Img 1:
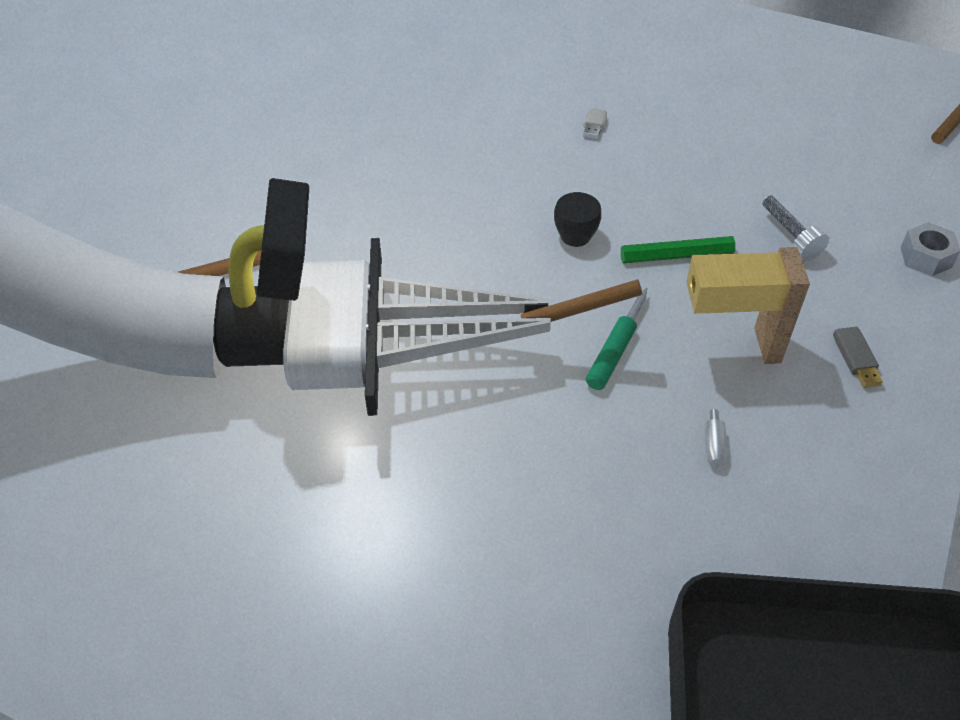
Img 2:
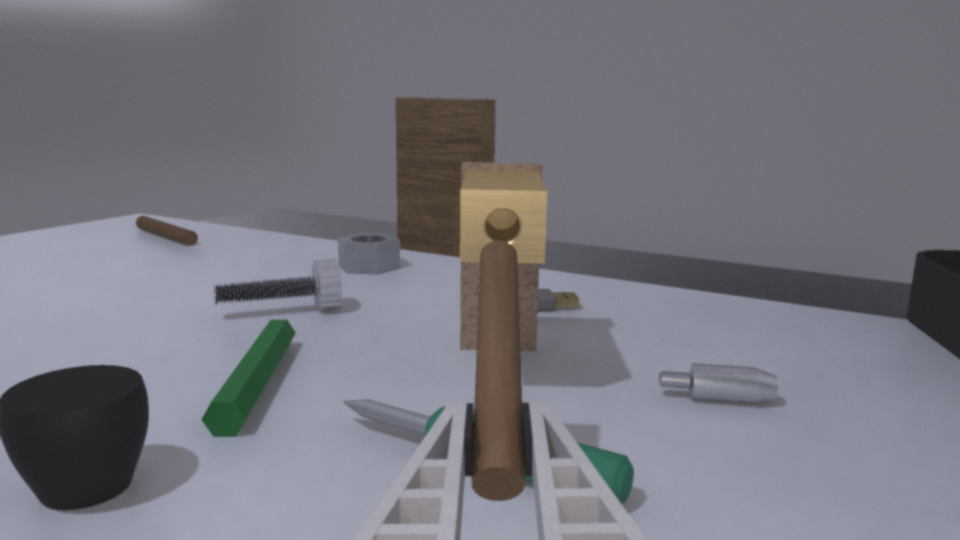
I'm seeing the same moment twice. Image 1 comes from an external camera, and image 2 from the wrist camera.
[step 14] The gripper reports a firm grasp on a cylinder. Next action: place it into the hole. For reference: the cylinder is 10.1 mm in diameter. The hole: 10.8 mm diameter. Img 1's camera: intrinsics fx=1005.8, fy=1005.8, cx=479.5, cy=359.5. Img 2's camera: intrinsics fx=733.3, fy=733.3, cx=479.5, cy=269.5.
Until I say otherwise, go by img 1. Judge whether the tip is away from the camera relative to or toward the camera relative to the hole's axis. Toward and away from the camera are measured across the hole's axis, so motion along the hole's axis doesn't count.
Away
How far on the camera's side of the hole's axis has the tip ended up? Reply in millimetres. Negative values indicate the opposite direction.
-2.5
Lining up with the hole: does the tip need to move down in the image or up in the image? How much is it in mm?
Up, 0.4 mm
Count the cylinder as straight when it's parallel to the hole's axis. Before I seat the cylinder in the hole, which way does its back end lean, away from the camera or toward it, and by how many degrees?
Away from the camera, by 16 degrees.
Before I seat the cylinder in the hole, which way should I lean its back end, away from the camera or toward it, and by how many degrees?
Toward the camera, by 16 degrees.
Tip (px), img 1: (640, 287)
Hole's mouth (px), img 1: (693, 284)
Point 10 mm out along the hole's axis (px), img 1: (676, 285)
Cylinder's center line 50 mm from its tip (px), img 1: (562, 310)
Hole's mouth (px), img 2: (502, 226)
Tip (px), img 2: (498, 256)
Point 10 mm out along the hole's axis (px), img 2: (503, 233)
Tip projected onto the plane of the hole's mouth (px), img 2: (498, 233)
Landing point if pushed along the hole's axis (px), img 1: (692, 285)
